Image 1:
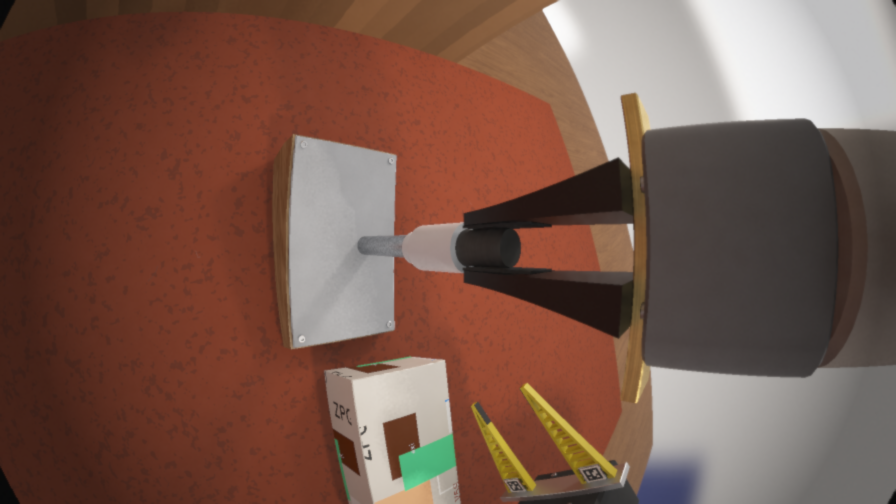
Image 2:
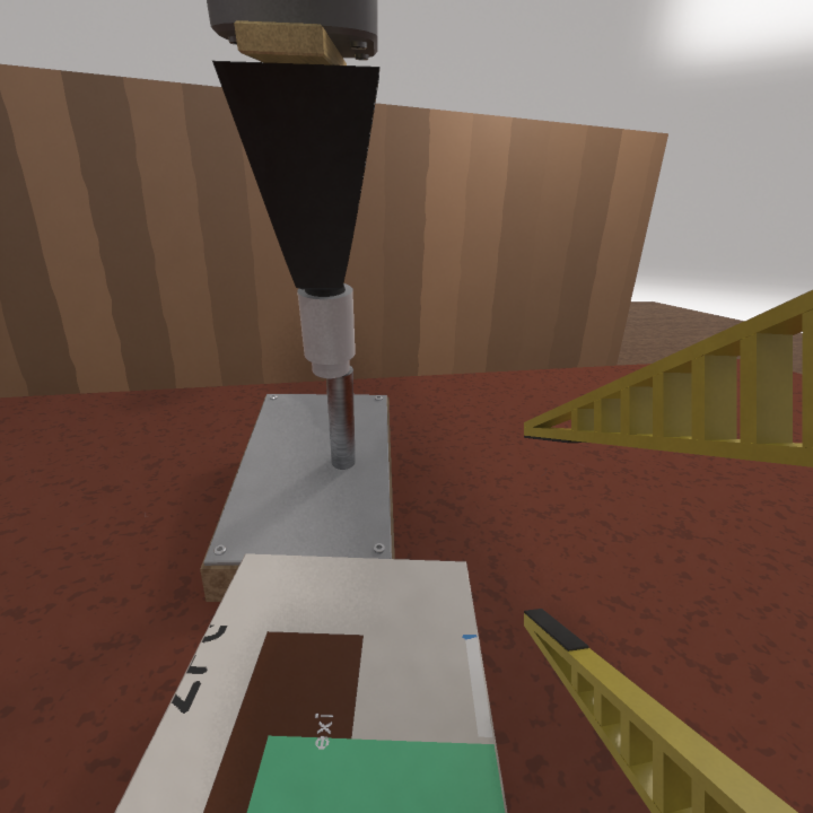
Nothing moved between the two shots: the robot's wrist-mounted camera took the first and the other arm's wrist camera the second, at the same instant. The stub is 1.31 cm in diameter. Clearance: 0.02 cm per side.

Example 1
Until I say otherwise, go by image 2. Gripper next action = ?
Shift the held part 3.8 mm to the right. Then guide it straight on.
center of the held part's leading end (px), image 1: (414, 247)
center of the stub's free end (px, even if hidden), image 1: (419, 246)
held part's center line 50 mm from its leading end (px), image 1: (488, 247)
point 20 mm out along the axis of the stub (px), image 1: (445, 247)
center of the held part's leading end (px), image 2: (331, 369)
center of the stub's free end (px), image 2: (339, 369)
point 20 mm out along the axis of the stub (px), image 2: (337, 331)
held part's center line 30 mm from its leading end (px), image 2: (326, 309)
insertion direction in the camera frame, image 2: [-0.04, 0.82, 0.57]
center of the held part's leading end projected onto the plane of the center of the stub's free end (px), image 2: (331, 370)
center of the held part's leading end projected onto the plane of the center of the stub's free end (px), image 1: (414, 247)

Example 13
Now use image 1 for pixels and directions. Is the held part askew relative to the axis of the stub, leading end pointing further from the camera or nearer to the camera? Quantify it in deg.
further, 1 degree
